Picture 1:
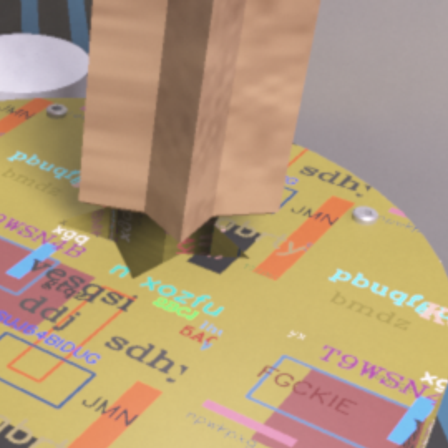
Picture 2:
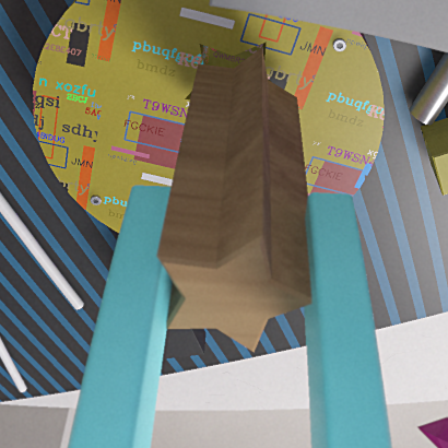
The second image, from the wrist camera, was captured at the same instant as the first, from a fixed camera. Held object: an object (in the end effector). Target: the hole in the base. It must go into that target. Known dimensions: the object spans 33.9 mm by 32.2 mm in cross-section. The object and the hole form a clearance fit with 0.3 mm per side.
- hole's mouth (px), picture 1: (158, 223)
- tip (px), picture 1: (176, 195)
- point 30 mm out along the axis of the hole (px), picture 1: (176, 66)
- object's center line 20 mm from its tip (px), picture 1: (190, 86)
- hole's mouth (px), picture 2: (234, 83)
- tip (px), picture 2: (242, 93)
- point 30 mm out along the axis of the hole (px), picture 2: (231, 129)
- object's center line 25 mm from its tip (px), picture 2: (240, 131)
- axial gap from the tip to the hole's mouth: 6.8 mm
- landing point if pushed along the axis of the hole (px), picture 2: (243, 84)
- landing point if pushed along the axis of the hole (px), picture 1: (172, 228)
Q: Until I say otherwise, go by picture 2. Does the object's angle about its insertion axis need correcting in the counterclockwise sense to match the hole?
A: No.
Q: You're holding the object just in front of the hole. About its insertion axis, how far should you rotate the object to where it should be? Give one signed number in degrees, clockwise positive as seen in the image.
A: +14°
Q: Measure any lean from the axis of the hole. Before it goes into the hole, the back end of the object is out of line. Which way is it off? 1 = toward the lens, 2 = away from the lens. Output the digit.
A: 1
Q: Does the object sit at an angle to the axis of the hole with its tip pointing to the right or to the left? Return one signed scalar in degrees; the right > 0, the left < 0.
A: 0
